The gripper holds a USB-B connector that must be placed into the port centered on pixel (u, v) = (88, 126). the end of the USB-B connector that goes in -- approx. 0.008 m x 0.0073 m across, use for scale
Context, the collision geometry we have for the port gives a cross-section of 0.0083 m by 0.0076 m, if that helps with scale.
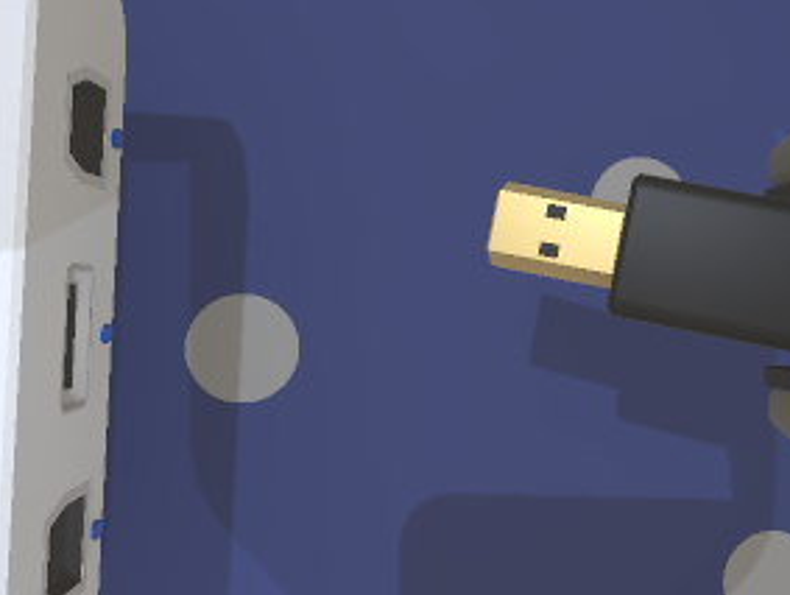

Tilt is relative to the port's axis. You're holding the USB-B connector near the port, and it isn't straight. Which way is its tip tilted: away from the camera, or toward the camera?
away
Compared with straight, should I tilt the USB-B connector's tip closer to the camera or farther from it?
Closer to the camera.
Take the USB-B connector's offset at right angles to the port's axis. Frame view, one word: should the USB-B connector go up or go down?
up
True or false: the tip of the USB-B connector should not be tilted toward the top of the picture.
True
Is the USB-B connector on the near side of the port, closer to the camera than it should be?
Yes
